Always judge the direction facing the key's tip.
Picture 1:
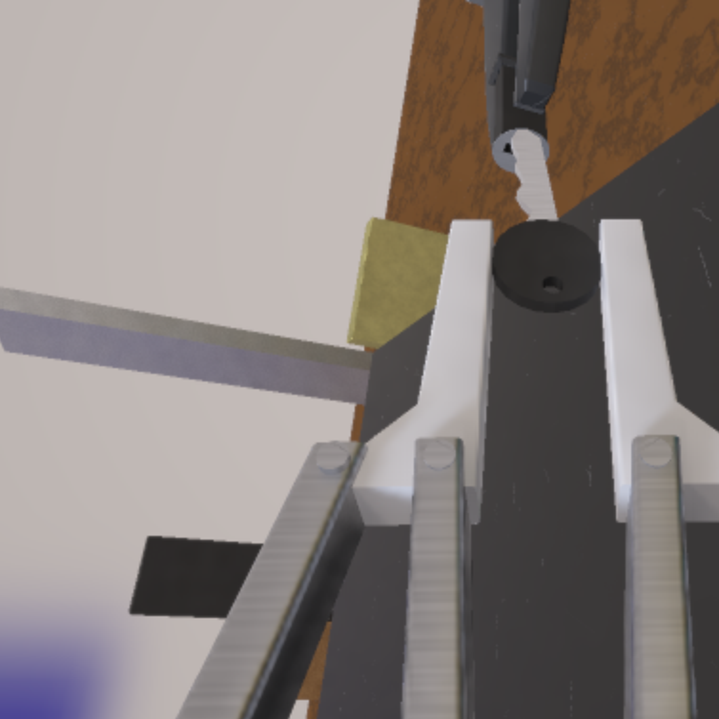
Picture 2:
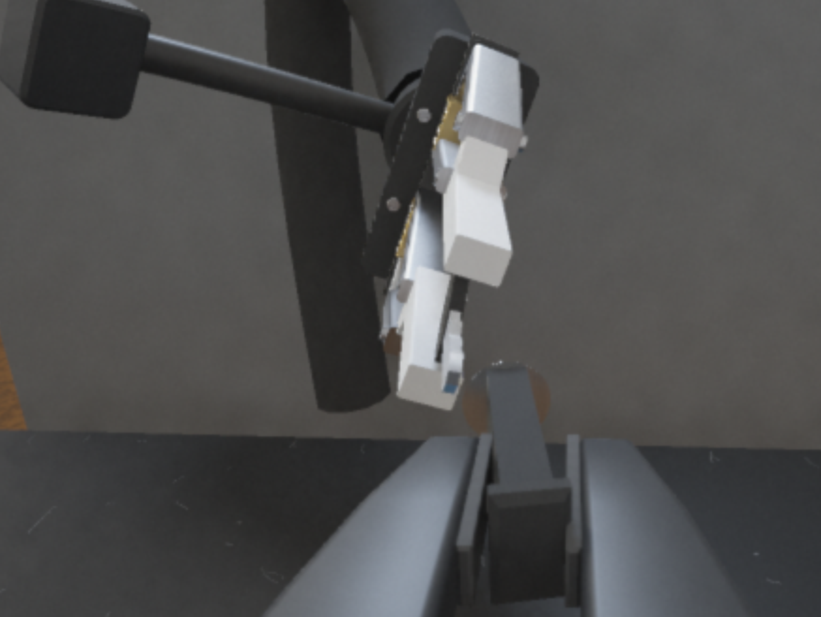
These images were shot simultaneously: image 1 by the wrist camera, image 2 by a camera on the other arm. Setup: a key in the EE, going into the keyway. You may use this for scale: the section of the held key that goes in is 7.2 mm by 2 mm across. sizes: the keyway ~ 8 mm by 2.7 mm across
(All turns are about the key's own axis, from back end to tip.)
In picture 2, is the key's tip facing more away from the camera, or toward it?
toward
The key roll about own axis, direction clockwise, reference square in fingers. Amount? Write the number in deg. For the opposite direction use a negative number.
-7
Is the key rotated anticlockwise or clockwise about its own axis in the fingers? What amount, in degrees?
anticlockwise, 7°
